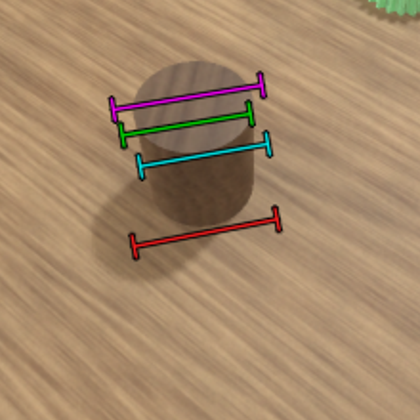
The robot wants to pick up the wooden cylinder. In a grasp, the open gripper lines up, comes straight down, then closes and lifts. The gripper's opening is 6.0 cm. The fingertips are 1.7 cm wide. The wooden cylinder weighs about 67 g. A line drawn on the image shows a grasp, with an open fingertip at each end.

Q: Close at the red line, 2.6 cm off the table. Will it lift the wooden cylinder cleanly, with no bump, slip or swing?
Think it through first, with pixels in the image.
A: Open fingertips: (134, 246) and (277, 219)
Way in: clear.
Between the pads: nothing. They close 1.0 cm to the side of it.
Answer: No
